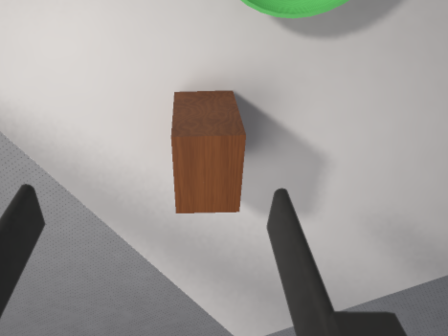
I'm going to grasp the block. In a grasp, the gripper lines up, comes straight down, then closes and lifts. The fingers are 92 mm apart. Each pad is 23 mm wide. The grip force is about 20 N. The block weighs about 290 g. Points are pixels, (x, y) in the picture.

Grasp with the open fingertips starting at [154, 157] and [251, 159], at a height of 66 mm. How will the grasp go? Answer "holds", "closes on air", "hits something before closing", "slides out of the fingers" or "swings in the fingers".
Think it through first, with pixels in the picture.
Way in: clear.
The fingers overlap it by 27 mm from their tips.
Width at the pads: 60 mm
Once gripped, the pads press on it head-on.
Weight: about 290 g
Center of mass: [205, 149], 2 mm horizontally from the middle of where it's gripped
The pads can hold that.
Answer: holds
